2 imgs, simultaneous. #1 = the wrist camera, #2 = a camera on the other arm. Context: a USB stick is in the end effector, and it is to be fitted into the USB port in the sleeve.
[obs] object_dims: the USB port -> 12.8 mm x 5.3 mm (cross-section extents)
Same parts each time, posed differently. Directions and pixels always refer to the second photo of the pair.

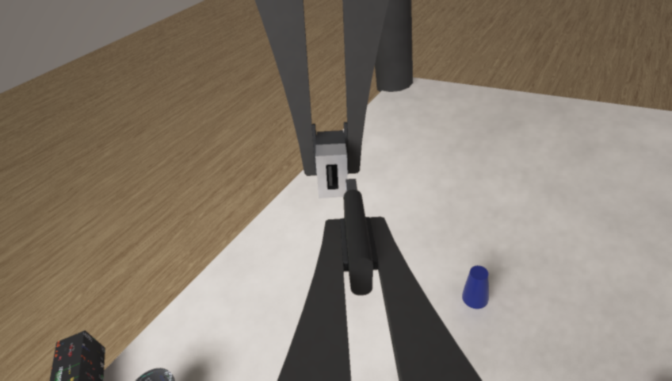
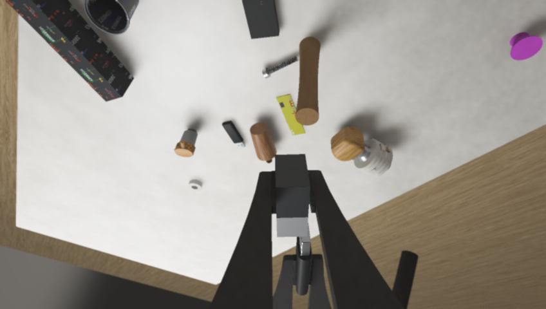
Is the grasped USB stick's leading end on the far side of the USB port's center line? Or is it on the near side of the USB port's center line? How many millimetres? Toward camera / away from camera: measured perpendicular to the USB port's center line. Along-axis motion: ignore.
1.8 mm to the far side
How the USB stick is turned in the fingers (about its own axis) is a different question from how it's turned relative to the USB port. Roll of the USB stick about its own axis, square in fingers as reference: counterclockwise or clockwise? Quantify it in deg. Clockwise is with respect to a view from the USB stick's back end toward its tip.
0.0°
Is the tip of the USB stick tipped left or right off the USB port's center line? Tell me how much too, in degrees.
0.4° right
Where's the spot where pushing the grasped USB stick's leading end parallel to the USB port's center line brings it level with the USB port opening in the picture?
(306, 216)
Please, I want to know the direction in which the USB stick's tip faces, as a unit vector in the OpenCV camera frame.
[-0.02, -0.76, -0.65]

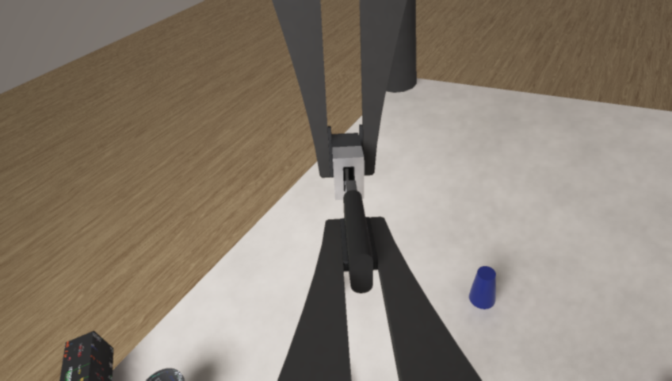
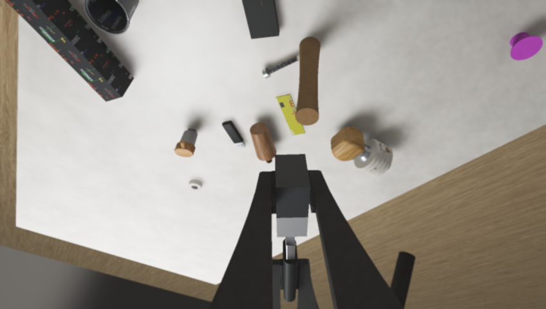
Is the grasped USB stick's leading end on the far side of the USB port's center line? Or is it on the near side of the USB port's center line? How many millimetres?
0.0 mm
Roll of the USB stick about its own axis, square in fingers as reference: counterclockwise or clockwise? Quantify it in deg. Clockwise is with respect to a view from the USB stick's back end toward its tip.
0.0°
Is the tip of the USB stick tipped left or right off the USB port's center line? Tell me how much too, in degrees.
0.0°
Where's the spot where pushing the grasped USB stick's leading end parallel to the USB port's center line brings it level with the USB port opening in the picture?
(290, 218)
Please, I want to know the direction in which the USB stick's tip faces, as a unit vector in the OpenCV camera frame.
[-0.02, -0.79, -0.61]

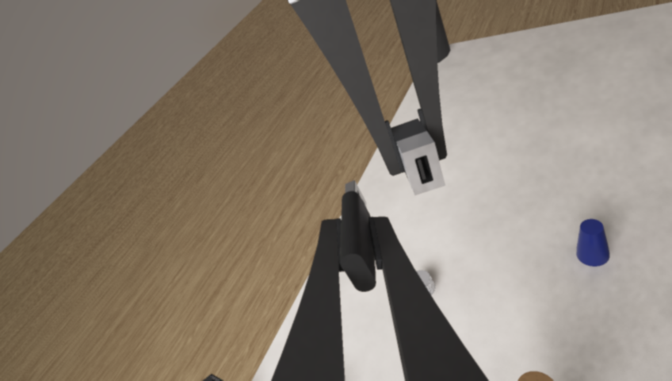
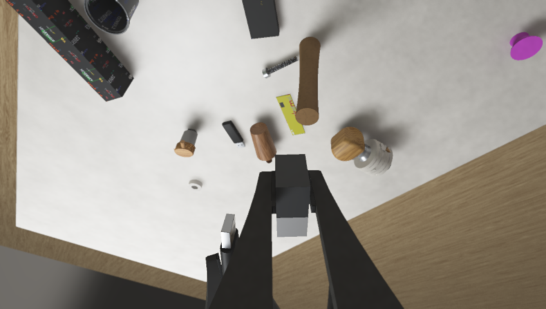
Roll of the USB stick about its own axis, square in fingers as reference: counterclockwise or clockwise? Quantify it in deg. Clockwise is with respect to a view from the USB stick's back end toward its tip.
24.4° counterclockwise
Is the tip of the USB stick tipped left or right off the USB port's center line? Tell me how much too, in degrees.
3.2° right
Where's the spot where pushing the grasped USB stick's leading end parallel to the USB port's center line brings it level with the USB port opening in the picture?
(227, 221)
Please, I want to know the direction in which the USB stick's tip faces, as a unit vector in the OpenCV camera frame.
[0.03, -0.81, -0.59]

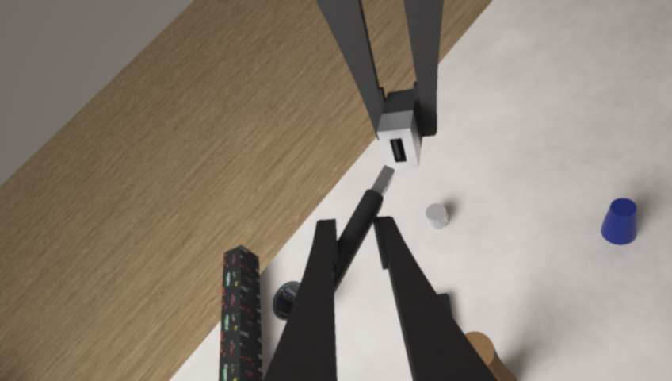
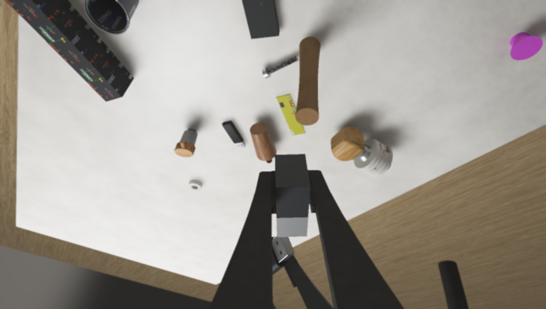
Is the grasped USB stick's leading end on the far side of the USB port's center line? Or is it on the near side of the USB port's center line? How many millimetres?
2.0 mm to the near side
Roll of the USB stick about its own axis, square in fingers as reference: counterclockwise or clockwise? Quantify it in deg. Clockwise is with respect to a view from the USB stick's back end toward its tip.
0.8° counterclockwise
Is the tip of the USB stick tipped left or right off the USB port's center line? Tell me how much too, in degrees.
23.4° right
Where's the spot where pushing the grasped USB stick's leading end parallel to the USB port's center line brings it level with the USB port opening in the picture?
(287, 221)
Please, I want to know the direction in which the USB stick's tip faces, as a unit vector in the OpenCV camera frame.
[0.37, -0.57, -0.74]

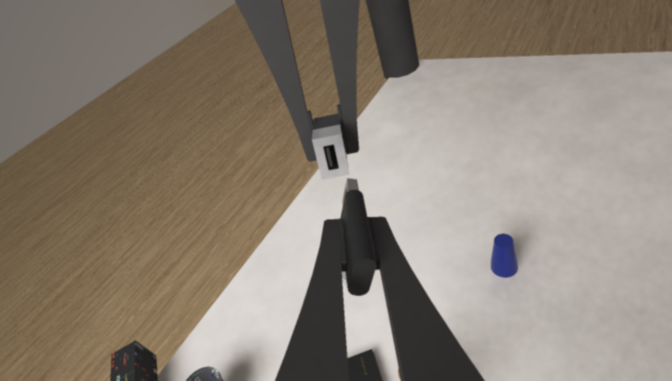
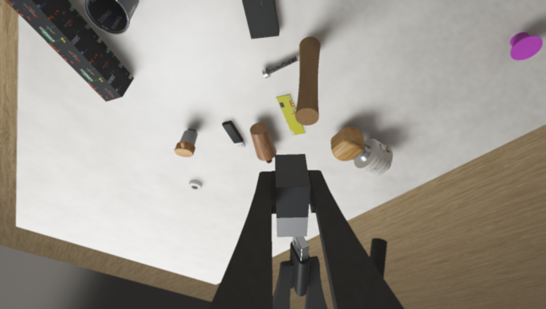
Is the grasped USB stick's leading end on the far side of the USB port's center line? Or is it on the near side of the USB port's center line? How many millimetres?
6.7 mm to the far side
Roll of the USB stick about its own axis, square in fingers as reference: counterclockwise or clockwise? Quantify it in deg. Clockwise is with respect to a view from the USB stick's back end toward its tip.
11.9° clockwise
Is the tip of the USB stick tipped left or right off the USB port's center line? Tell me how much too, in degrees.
0.2° right
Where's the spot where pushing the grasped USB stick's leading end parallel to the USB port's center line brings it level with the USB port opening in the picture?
(302, 208)
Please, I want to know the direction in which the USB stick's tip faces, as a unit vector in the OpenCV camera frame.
[-0.02, -0.76, -0.65]

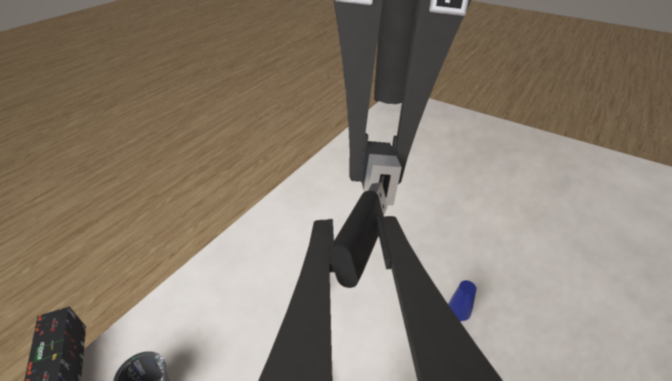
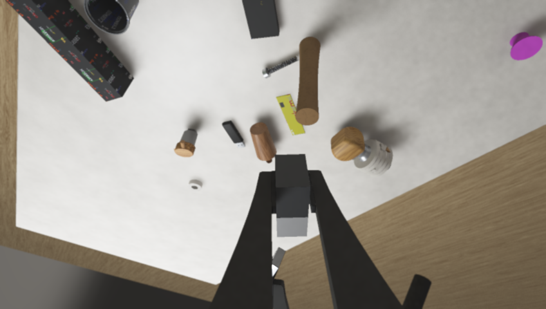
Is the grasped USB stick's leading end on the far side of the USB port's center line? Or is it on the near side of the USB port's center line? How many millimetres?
6.7 mm to the near side
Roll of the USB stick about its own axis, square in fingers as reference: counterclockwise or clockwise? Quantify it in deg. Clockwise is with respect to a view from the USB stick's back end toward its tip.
12.9° counterclockwise
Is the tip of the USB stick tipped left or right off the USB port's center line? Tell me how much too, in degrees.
21.4° right
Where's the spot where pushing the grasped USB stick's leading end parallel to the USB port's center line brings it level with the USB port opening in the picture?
(278, 229)
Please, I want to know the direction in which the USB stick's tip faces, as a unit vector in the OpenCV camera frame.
[0.34, -0.75, -0.57]
